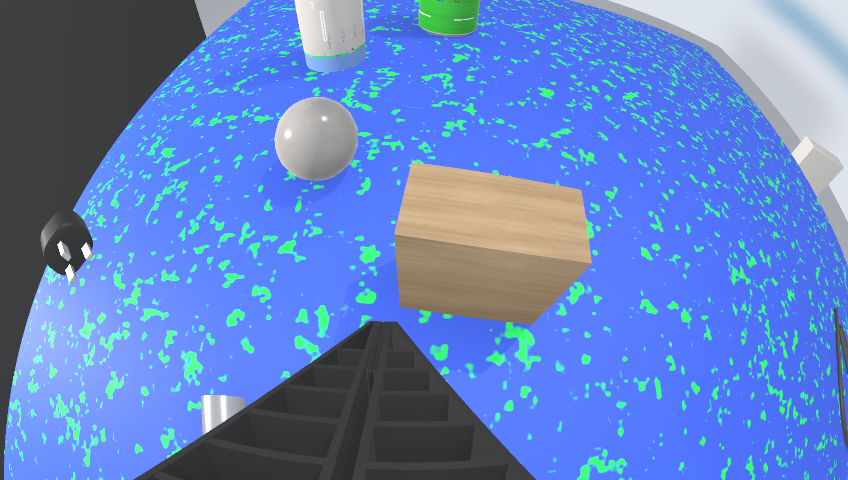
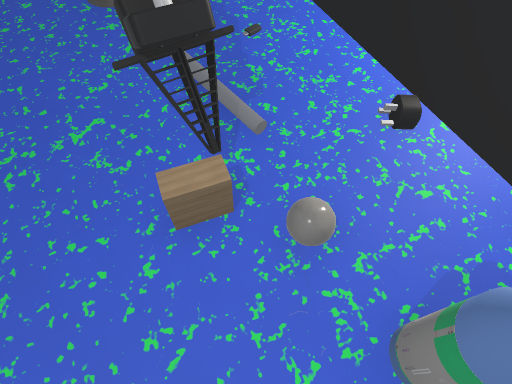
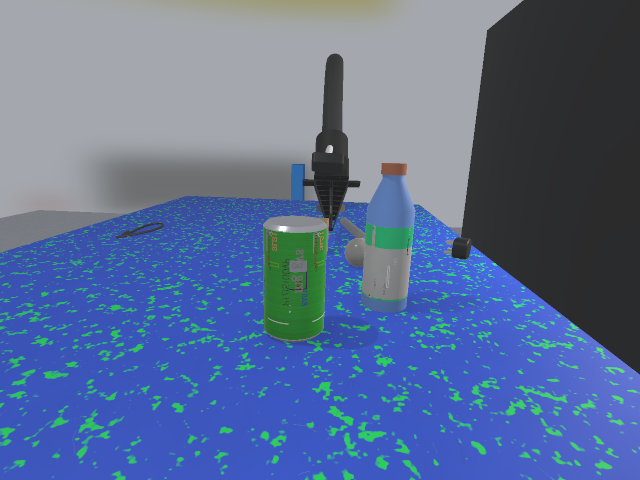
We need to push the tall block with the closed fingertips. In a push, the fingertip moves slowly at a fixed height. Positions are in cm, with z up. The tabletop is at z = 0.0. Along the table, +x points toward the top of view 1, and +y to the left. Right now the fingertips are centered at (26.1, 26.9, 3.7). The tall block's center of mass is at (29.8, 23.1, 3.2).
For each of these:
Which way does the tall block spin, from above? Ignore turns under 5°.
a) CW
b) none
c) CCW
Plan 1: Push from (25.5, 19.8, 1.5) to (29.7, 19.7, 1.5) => c
